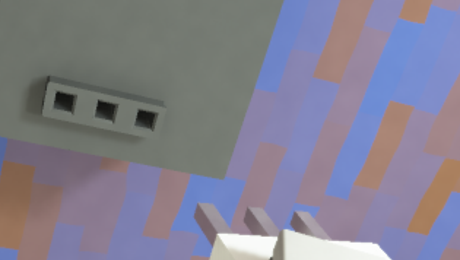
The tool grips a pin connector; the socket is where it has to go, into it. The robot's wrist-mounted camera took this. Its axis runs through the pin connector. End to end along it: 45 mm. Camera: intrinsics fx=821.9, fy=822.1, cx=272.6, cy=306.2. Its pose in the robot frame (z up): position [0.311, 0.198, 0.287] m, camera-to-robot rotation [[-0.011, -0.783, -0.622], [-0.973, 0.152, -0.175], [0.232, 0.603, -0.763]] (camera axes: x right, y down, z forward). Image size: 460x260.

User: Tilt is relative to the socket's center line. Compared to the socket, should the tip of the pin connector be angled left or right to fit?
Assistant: Right.

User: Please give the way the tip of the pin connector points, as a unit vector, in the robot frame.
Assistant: [0.02, 0.17, -0.99]

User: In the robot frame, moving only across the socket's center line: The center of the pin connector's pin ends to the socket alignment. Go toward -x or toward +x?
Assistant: -x

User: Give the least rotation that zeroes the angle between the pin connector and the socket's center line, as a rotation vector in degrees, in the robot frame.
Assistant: [-10, 1, 0]

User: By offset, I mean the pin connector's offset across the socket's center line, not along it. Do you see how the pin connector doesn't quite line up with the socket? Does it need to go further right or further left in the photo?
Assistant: It needs to go further left.

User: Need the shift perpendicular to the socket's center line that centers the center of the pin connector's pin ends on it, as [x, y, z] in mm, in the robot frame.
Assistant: [-7.6, 27.6, 0.0]

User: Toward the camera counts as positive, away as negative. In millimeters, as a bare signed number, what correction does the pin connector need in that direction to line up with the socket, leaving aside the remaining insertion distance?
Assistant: -3.0

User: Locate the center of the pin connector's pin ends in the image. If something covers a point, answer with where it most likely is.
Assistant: (252, 214)

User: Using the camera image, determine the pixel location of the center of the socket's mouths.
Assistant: (105, 111)

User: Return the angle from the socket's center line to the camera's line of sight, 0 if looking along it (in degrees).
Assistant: 24

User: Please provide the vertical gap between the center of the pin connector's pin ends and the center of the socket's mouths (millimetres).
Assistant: 77.8

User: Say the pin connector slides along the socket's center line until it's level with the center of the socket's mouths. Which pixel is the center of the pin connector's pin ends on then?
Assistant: (196, 77)

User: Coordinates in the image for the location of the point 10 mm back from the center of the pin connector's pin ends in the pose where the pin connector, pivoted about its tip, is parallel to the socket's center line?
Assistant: (262, 238)
